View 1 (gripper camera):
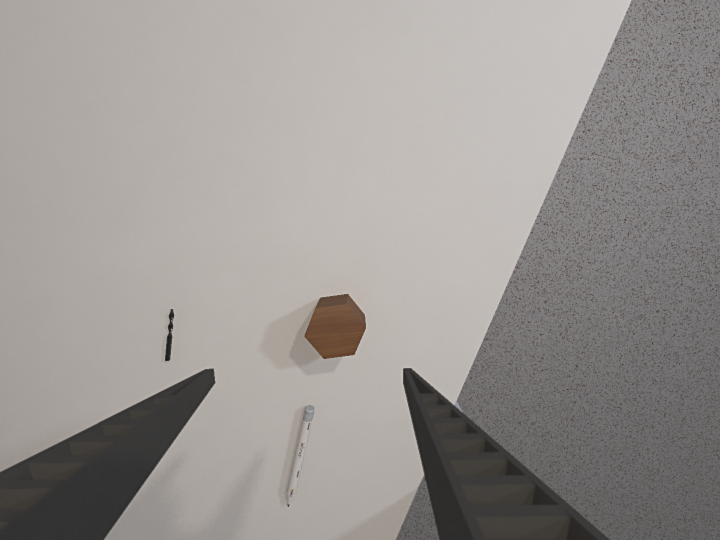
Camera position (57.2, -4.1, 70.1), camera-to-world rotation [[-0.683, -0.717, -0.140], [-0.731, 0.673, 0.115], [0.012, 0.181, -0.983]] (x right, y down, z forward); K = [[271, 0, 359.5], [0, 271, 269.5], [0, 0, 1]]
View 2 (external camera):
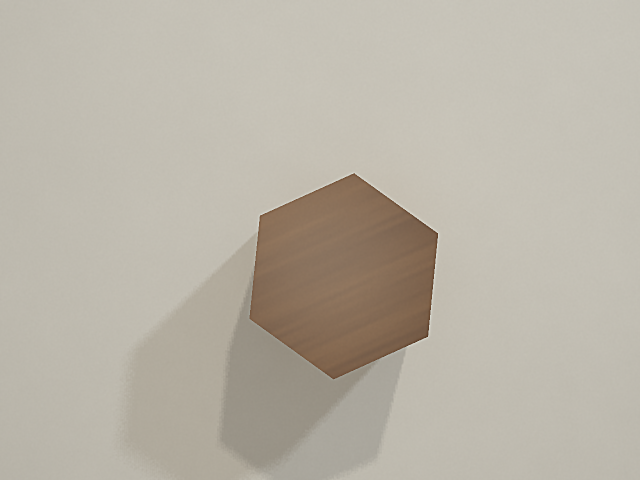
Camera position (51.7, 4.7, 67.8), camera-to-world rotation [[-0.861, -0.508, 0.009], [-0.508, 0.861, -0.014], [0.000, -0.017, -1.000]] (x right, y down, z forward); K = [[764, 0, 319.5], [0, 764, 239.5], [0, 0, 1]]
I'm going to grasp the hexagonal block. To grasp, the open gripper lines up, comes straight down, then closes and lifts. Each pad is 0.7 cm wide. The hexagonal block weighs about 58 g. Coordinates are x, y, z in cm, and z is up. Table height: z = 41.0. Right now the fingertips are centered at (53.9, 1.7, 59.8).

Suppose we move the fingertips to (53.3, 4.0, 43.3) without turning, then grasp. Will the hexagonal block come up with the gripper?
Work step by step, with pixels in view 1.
Open fingertips: (287, 302) and (363, 302)
Their height above the table: 2.3 cm
Way in: clear.
The fingers overlap it by 1.5 cm from their tips.
They meet a corner or a slope.
That's too steep for friction to hold.
Answer: No
